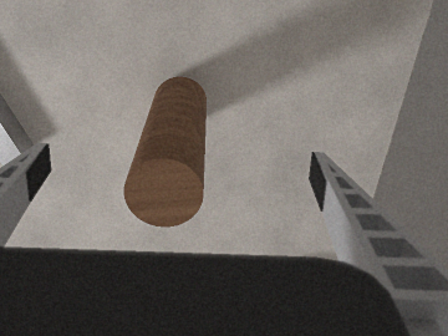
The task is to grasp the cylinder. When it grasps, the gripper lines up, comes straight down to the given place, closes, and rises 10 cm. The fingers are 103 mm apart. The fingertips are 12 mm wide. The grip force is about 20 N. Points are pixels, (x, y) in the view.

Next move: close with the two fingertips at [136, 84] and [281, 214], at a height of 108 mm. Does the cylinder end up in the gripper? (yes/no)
no
